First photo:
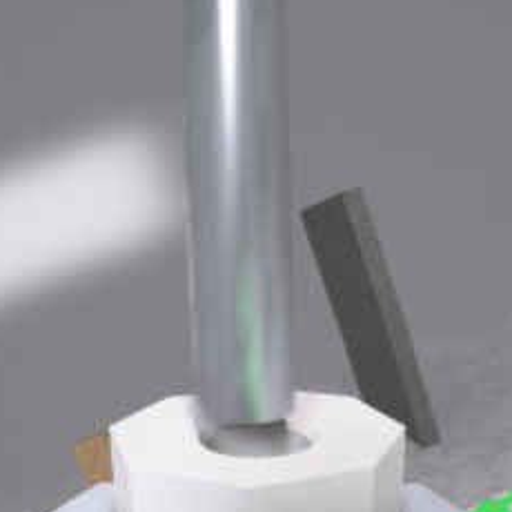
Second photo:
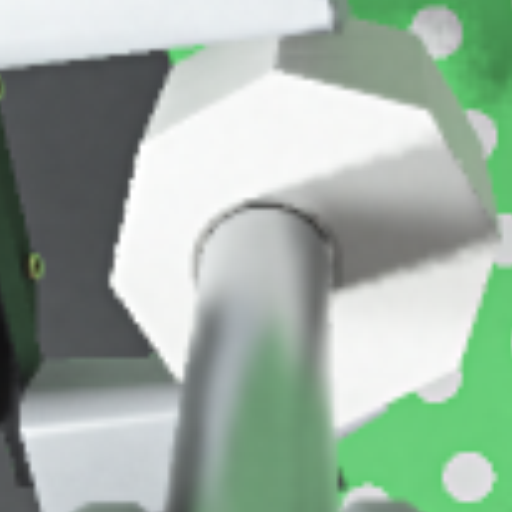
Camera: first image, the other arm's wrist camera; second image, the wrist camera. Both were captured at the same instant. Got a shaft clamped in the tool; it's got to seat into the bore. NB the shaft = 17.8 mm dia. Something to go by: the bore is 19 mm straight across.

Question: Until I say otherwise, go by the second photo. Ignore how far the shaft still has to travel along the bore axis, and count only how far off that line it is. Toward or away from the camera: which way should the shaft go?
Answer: Away from the camera
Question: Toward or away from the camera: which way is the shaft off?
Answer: Toward the camera
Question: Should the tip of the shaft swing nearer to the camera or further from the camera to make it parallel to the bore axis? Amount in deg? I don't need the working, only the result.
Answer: 1.9° nearer
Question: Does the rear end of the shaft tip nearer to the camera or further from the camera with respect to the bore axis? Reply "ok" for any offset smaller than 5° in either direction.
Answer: ok
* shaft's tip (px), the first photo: [245, 410]
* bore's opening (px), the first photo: [258, 436]
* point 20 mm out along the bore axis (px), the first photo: [257, 325]
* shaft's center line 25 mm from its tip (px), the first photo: [240, 268]
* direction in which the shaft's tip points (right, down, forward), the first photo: [0.02, 0.97, 0.24]
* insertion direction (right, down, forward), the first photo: [0.00, 0.96, 0.28]
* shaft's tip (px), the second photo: [265, 268]
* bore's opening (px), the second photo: [267, 269]
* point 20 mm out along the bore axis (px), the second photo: [258, 332]
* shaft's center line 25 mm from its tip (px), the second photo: [260, 345]
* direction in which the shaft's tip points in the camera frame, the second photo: [-0.02, -0.42, 0.91]
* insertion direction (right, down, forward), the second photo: [0.02, -0.44, 0.90]
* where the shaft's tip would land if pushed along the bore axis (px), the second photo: [266, 254]
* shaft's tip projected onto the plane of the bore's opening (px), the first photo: [246, 435]
